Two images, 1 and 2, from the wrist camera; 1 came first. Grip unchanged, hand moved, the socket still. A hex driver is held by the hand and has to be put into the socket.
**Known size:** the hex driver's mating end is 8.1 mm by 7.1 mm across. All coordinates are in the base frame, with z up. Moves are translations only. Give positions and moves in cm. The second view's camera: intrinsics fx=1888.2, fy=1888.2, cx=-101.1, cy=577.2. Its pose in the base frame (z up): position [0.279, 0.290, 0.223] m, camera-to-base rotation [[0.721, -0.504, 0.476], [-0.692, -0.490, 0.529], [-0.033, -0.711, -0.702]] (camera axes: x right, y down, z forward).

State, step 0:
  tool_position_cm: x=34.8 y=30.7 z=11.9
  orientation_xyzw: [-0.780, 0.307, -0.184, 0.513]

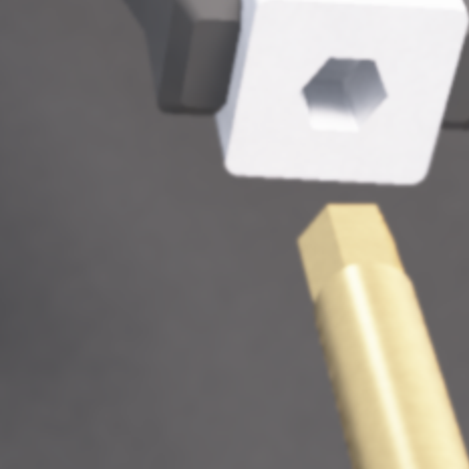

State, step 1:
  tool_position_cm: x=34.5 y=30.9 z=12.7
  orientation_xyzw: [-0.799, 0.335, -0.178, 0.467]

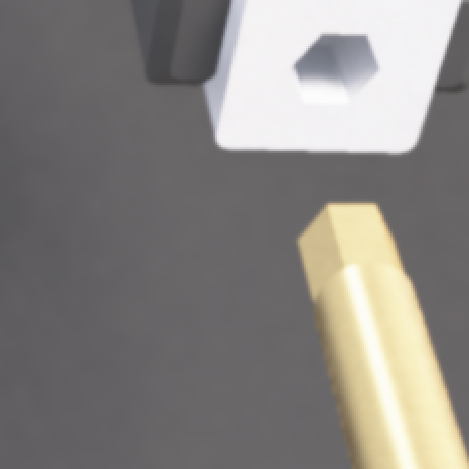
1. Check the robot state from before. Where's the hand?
x=34.5 y=30.9 z=12.7

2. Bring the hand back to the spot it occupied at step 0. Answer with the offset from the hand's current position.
x=0.3 y=-0.2 z=-0.8

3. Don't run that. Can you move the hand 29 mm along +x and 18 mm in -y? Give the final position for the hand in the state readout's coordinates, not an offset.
x=37.4 y=29.1 z=12.7
